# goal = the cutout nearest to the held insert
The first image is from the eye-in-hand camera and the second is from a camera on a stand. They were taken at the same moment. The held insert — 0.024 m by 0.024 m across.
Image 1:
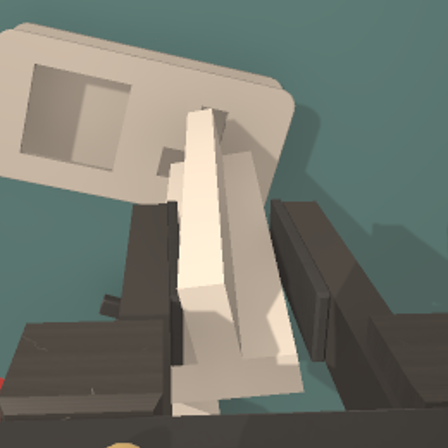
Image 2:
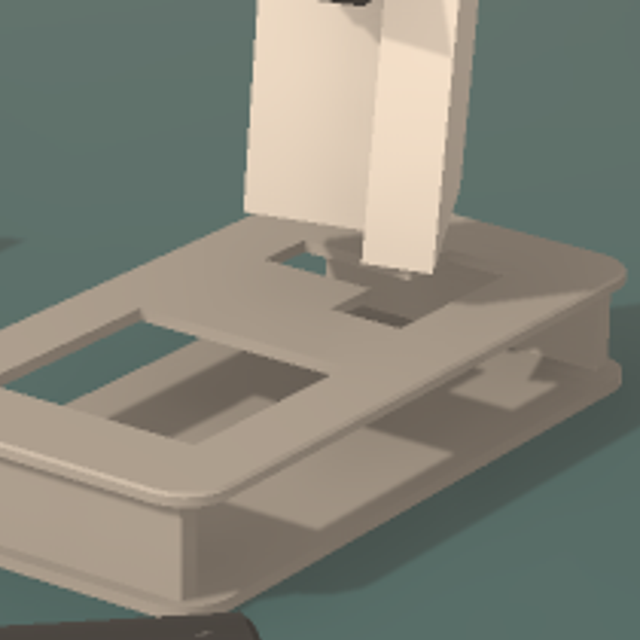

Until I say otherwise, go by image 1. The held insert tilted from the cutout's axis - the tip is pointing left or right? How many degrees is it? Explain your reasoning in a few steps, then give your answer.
Tip at (207, 147)
50 mm back along its center line: (213, 292)
If it were straight, that would be at (238, 270)
The difference has a component of 29.1 px left
At about 5.68 px/mm, that's 29.1 / 5.68 = 5.1 mm
Its tail end leans asin(5.1 / 50) = 6° that way, so its tip points right
So: Right, 6°
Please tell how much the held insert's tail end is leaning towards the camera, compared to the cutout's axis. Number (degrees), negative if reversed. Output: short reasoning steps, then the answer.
If it were straight, the held insert would be seen about 26° from end-on
It's seen about 30° from end-on
Its tail end leans 30 - 26 = 4° away from the camera, so its tip points towards the camera
So: -4
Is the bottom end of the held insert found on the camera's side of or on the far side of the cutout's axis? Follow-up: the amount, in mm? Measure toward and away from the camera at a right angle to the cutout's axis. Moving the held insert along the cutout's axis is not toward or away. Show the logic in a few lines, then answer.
Image 1: tip at (207, 147), cutout at (205, 147)
Image 2: tip at (347, 214), cutout at (371, 273)
Let g be the gap along the axis, d the offset away from image 1's camera, and s the offset to the right in image 1
s ≈ 0.8 mm
In image 1 it looks 0.2 mm out along the axis: 0.43 g + 0.9 d - 0.01 s = 0.2
In image 2 it looks 6.9 mm out along the axis: 0.93 g - 0.04 d + 0.35 s = 6.9
Solving: g = 7.0 mm, d = -3.1 mm
So: Camera's side, 3.1 mm
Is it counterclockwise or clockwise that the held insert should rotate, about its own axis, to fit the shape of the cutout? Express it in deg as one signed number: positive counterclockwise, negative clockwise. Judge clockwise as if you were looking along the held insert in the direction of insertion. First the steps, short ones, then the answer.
Across its tip, its midline runs from (168, 153) to (248, 140)
Matched to the cutout, that would run from (168, 137) to (247, 156)
So it's rolled about 26° counterclockwise
So: -26
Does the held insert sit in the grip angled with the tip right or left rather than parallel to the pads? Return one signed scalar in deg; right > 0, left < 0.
5
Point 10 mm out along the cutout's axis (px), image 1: (208, 162)
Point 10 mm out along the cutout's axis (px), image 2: (373, 194)
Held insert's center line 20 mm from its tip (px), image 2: (360, 61)
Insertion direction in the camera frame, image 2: [-0.07, 0.88, 0.48]
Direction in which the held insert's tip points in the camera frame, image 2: [-0.14, 0.82, 0.56]
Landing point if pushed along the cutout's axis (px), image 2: (346, 269)
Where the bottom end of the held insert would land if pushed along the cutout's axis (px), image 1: (205, 137)
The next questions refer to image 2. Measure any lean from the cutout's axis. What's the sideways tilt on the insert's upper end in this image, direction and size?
Right, 3°
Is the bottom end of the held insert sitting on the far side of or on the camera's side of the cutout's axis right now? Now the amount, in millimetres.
Far side, 1.2 mm
